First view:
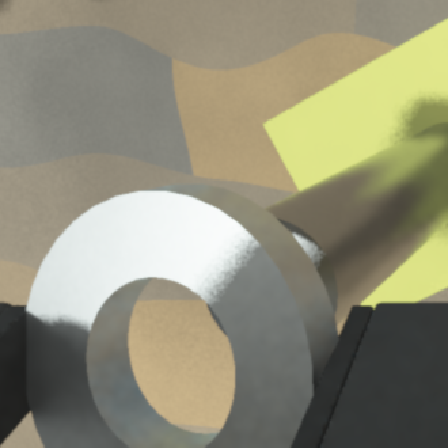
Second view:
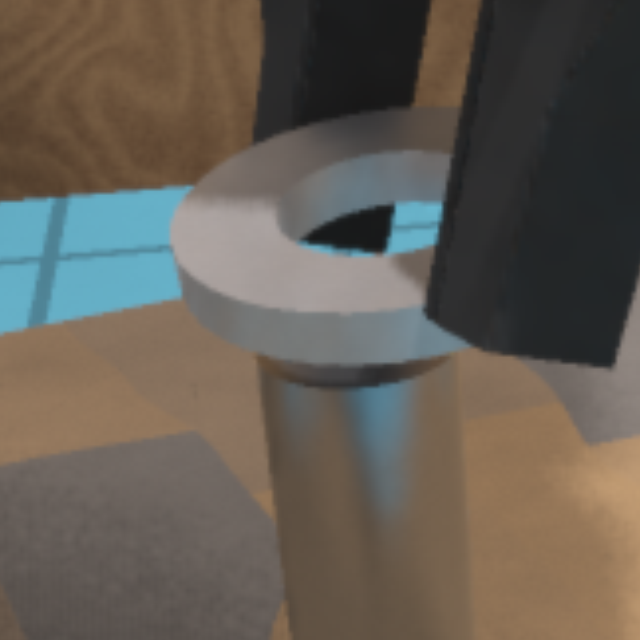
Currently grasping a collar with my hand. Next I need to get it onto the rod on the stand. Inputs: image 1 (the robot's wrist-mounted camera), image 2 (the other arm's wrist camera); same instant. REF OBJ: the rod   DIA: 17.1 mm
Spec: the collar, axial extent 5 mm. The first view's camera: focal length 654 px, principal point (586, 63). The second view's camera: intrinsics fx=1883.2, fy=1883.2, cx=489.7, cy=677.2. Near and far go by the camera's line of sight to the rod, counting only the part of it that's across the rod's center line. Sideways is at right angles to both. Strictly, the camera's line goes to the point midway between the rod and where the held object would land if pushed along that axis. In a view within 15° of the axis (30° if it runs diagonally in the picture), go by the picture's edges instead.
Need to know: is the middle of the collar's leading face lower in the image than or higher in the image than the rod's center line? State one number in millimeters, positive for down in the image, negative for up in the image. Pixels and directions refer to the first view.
0.8
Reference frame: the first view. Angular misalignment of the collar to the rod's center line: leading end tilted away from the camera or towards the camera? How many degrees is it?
1 degree towards
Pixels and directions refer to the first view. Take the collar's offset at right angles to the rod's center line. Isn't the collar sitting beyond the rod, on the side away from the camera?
Yes
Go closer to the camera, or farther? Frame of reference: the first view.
Closer.
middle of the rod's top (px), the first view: (269, 288)
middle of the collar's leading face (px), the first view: (196, 348)
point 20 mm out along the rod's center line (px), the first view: (122, 389)
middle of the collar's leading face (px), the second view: (393, 253)
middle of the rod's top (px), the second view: (357, 344)
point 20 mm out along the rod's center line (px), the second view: (335, 106)
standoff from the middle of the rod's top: 8.3 mm
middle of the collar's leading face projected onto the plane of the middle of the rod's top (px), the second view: (401, 349)
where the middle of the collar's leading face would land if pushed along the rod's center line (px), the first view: (249, 310)
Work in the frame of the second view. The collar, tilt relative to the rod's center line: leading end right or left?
right
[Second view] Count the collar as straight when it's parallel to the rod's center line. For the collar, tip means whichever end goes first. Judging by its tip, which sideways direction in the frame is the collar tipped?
Right
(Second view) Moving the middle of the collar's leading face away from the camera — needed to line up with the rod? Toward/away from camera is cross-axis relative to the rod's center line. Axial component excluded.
yes
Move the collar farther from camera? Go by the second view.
Yes
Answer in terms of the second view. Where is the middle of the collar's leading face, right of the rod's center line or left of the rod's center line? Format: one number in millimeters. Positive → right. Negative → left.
3.6
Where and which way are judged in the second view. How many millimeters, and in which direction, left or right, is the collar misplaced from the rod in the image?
3.6 mm, right
